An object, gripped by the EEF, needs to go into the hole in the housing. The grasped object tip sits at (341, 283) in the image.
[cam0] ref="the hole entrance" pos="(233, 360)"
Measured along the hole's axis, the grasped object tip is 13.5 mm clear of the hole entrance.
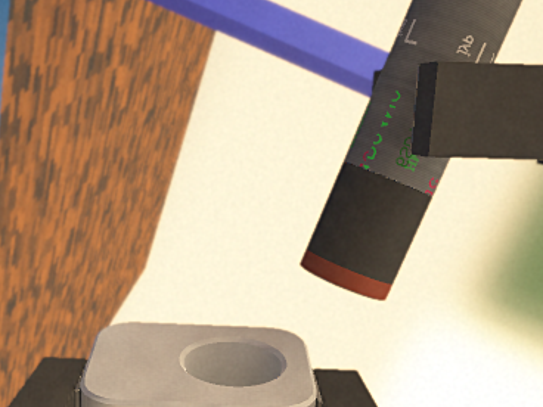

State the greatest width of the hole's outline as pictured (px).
99 px

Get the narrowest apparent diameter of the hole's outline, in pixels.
46 px

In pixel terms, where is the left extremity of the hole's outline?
(184, 355)

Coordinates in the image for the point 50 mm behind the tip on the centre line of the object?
(451, 32)

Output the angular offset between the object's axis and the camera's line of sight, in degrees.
83.8°

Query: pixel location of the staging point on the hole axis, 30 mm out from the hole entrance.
(241, 211)

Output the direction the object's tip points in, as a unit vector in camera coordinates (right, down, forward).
[-0.36, 0.90, 0.23]

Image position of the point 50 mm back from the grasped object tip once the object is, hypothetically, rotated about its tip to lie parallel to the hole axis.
(373, 11)

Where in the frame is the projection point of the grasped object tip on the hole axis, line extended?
(236, 296)

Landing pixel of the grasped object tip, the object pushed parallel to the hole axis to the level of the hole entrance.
(334, 344)

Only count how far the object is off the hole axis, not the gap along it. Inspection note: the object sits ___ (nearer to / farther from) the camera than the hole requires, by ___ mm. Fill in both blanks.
Farther from, 11 mm

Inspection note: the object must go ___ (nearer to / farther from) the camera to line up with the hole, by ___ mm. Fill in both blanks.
Nearer to, 11 mm

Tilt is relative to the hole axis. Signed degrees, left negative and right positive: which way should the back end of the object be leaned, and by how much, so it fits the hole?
-17.8°

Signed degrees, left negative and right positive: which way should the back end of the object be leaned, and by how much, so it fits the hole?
-17.8°

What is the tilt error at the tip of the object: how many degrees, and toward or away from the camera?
14.0° toward the camera

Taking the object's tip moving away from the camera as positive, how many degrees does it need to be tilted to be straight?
14.0°

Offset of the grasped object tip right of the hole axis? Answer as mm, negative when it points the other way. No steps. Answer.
20

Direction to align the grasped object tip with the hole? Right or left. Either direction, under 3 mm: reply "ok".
Left
